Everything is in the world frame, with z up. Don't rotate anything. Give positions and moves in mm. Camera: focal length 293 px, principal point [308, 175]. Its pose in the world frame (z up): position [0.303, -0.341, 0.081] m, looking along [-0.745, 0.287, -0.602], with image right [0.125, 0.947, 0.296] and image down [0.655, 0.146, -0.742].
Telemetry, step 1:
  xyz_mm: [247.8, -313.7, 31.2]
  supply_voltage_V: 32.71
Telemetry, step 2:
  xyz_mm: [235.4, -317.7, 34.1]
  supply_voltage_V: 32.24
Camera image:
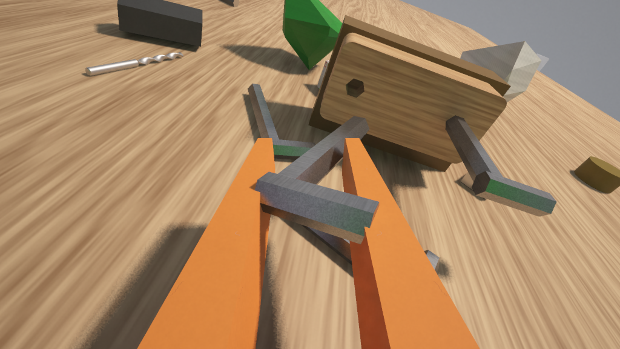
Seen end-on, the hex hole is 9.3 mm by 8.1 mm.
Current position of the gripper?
[235.4, -317.7, 34.1]
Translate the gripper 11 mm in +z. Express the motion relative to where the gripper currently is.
[0.0, 0.0, 11.0]
